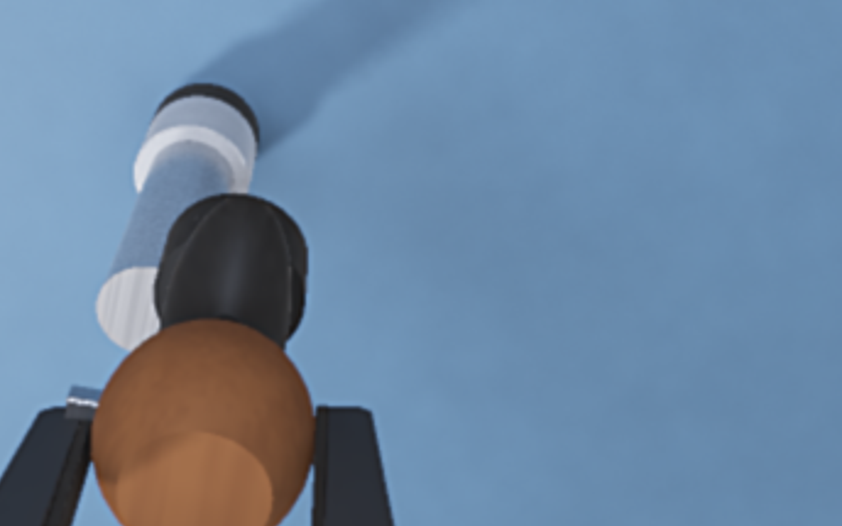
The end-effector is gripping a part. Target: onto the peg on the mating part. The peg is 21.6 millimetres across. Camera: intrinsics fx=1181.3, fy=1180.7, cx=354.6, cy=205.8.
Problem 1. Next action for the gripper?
Shift the part 13 mm to the left and 29 mm further from the camera. Then guide it straight on.
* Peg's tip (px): [149, 312]
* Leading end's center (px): [236, 255]
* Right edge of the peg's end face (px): [200, 325]
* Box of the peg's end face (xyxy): [96, 267, 202, 355]
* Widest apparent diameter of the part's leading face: 144 px
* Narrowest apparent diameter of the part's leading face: 123 px
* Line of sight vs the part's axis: 31°
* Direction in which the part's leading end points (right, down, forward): [0.00, -0.47, 0.88]
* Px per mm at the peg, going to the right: 4.9

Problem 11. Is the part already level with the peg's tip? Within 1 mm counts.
No
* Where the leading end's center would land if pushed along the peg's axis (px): [246, 210]
